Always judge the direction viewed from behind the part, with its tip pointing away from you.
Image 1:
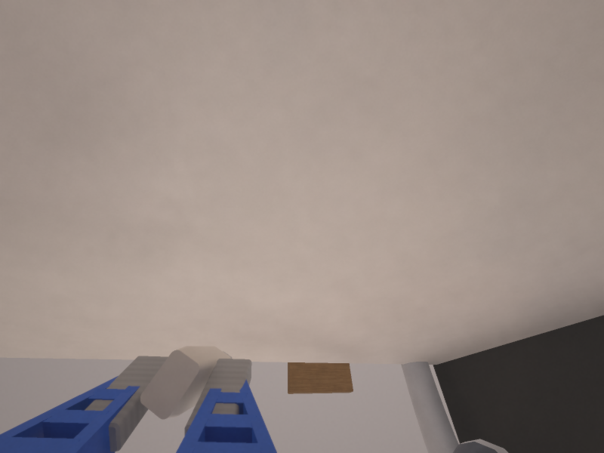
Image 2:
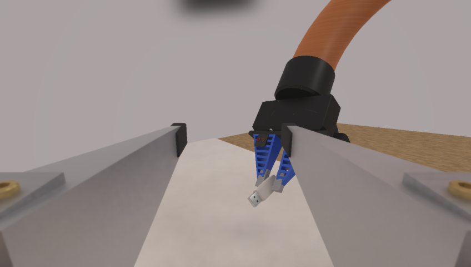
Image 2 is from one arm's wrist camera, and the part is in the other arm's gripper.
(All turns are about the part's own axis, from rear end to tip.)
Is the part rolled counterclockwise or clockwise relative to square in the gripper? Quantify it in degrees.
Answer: Clockwise, 28°
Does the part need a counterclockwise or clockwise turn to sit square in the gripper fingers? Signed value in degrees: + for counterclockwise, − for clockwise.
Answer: 28
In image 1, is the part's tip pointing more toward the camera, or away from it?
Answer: Away
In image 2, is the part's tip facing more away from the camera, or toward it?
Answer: Toward
